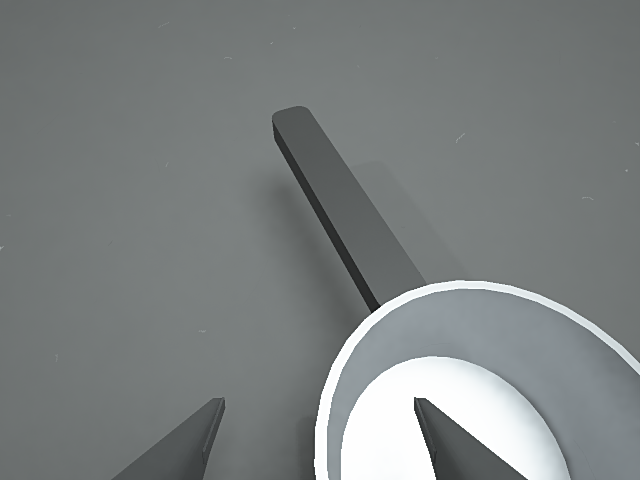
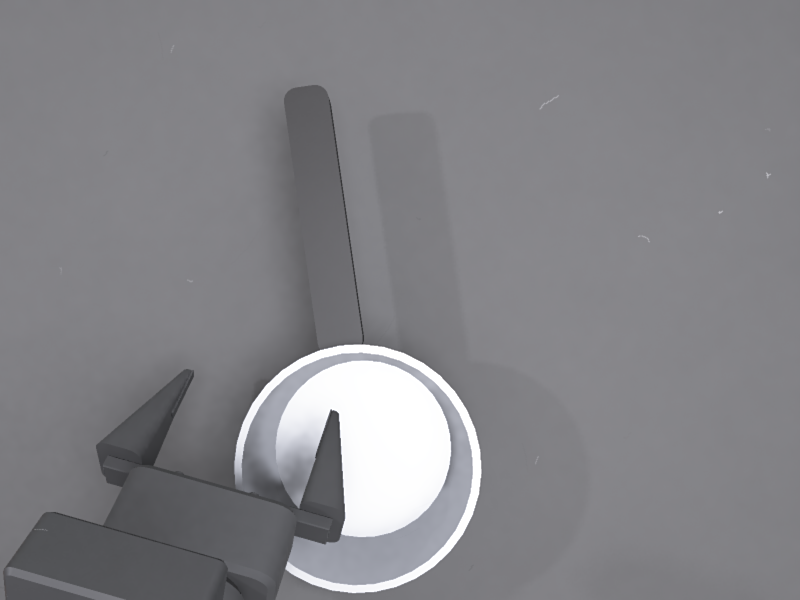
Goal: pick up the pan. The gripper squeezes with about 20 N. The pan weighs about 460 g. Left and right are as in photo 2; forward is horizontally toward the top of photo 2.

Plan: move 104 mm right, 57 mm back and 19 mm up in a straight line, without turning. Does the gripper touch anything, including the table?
Yes.
